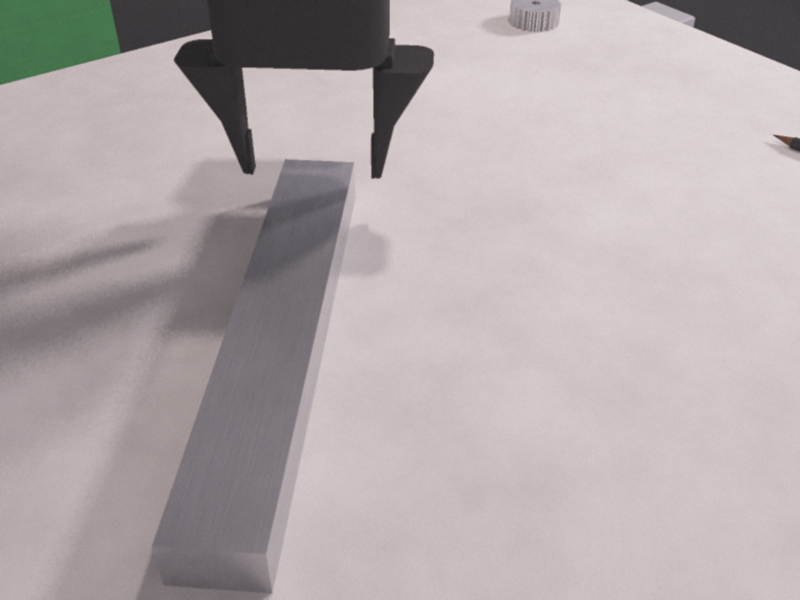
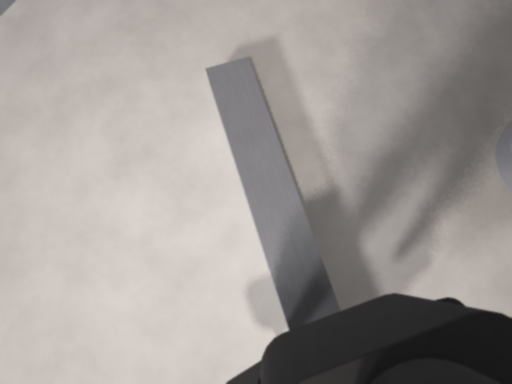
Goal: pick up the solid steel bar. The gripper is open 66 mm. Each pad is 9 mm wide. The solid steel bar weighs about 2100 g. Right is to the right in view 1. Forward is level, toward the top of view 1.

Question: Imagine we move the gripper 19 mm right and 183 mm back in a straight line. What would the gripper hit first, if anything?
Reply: Nothing
